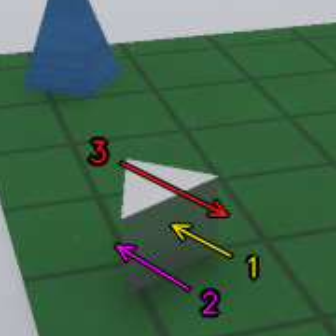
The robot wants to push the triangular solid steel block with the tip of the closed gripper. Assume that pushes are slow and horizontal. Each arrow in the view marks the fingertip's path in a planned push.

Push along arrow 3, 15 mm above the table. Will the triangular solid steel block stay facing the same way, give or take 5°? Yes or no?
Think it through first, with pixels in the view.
The push goes from (121, 163) to (225, 214).
In the view, it goes mostly right.
The center of mass is at (157, 221). Projected to the push's height, it's at (156, 214).
The push's line passes above the center of mass.
Pushing right, above the center of mass, turns it clockwise.
Answer: No
